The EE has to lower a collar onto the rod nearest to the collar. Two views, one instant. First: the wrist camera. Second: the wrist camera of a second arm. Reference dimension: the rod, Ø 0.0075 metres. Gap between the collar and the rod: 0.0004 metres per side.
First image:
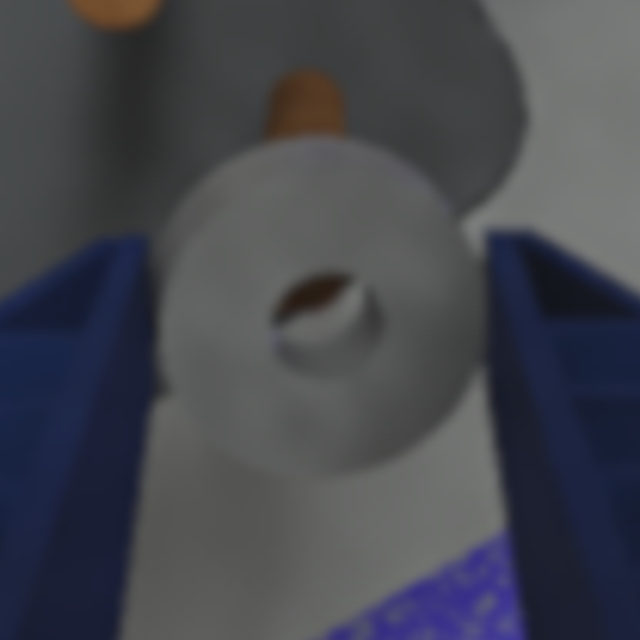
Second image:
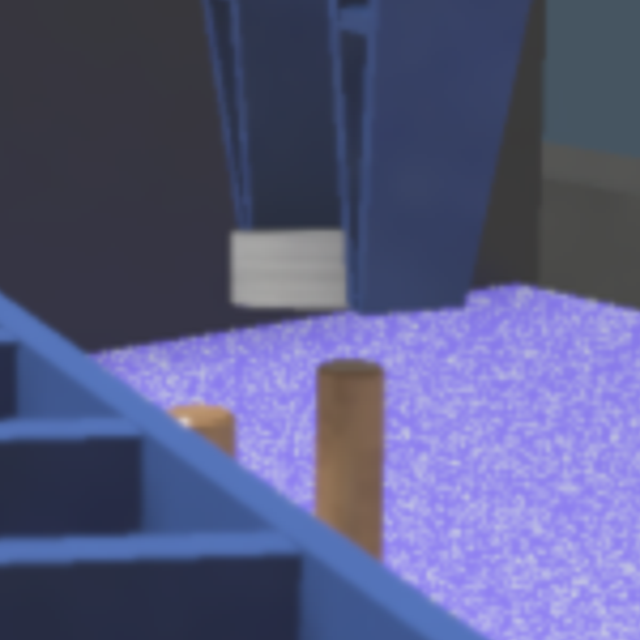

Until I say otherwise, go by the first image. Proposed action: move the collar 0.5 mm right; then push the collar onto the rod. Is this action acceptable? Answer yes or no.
No. That move goes the wrong way. Tilt the collar's back end 9 degrees left and 3 degrees towards the camera, pivoting on its leading end. Move the collar 0.5 mm left. Then guide it straight on.
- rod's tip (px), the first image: (302, 270)
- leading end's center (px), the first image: (309, 290)
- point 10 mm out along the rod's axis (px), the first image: (302, 310)
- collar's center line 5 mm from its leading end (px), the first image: (320, 313)
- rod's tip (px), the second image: (351, 365)
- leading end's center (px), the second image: (346, 304)
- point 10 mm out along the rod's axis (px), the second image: (352, 272)
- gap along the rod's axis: 6.5 mm
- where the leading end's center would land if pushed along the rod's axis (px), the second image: (345, 364)
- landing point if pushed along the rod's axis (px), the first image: (309, 264)

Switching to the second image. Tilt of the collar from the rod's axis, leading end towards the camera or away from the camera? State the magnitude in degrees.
towards, 10 degrees

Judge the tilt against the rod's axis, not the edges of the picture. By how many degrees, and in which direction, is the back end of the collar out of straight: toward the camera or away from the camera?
10°, away from the camera
